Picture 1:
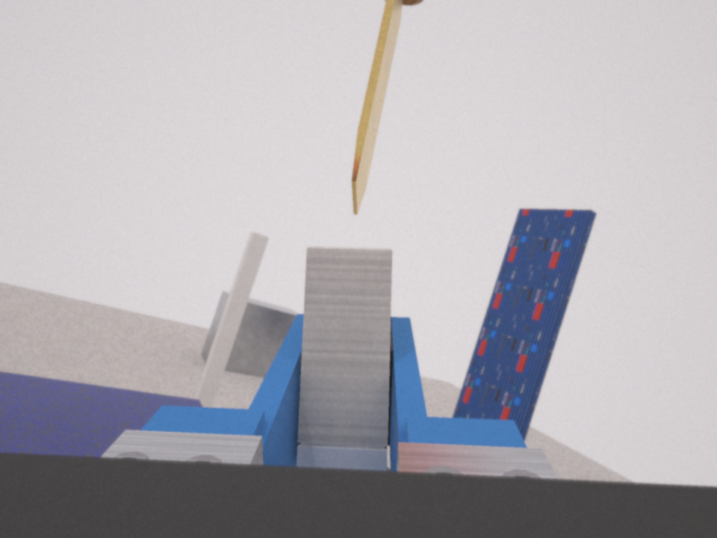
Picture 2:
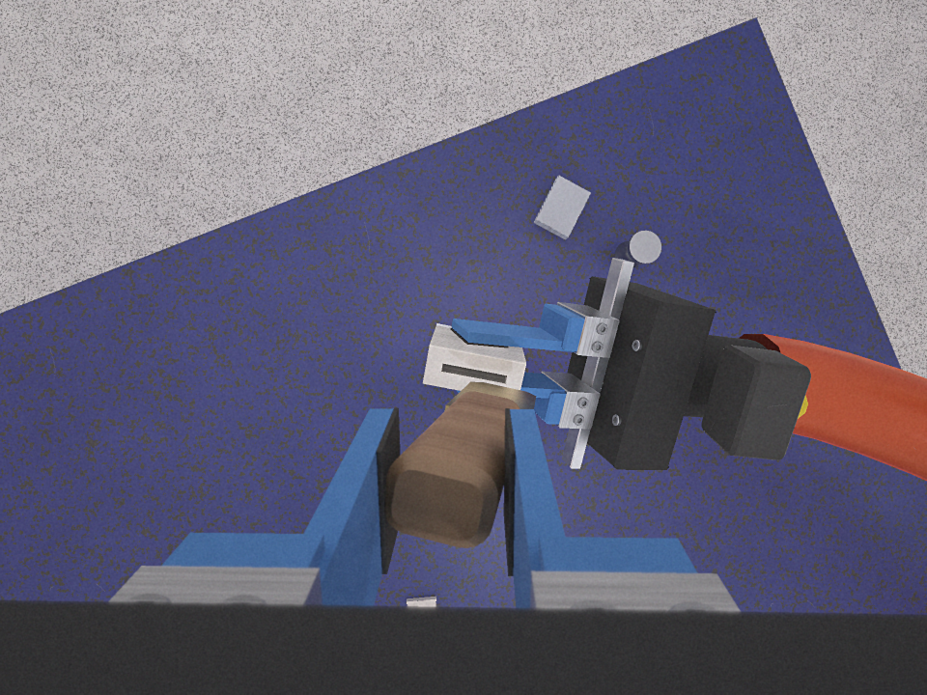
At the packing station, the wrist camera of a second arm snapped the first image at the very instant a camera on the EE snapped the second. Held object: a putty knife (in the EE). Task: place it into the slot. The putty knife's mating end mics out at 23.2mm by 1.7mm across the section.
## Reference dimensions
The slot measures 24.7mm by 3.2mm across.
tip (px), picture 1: (354, 199)
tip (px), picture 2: (504, 388)
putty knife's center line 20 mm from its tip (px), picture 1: (372, 113)
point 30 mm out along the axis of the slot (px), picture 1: (358, 130)
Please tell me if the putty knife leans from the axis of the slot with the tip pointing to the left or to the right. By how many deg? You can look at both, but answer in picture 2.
6 degrees right
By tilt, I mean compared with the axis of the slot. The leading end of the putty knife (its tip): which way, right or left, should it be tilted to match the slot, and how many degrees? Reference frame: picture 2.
Left, 6°
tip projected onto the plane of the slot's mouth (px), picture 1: (352, 253)
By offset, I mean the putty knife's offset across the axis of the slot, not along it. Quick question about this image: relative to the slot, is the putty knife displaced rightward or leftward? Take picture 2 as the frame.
It's displaced rightward.
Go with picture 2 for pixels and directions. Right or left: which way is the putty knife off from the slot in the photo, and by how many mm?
Right, 11 mm
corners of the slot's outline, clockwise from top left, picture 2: (442, 363), (507, 376), (505, 383), (441, 371)
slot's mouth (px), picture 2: (474, 373)
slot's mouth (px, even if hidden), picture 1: (354, 260)
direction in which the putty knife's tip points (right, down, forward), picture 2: [0.15, -0.07, 0.99]
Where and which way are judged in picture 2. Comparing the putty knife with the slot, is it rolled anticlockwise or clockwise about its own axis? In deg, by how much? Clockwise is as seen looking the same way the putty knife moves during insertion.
1 degree anticlockwise
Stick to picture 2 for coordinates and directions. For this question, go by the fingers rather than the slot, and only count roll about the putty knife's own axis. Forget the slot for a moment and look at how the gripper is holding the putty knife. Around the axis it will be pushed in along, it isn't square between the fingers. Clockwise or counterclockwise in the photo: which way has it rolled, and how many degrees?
clockwise, 11 degrees
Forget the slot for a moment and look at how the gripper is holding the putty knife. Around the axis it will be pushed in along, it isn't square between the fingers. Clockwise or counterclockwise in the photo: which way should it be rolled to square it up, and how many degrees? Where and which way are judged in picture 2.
counterclockwise, 11 degrees
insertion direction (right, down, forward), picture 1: [-0.03, 0.99, -0.11]
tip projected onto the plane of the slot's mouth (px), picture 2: (503, 378)
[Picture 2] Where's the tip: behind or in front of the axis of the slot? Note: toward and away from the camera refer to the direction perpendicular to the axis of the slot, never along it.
behind
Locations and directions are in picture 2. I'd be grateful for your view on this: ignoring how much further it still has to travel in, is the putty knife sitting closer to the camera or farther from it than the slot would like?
farther
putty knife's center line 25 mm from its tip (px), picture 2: (498, 399)
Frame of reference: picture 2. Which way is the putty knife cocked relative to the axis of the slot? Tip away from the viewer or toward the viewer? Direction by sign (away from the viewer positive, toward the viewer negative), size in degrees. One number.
11
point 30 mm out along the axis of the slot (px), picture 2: (472, 400)
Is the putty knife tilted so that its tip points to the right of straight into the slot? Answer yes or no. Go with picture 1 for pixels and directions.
no
